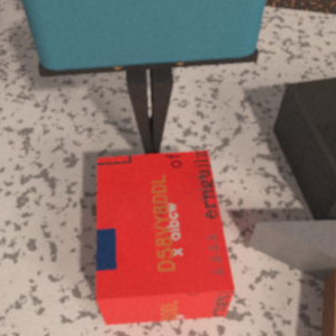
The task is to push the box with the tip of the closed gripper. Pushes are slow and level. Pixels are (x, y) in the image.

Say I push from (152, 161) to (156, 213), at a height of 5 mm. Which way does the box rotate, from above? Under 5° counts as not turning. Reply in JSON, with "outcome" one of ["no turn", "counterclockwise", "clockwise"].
{"outcome": "no turn"}
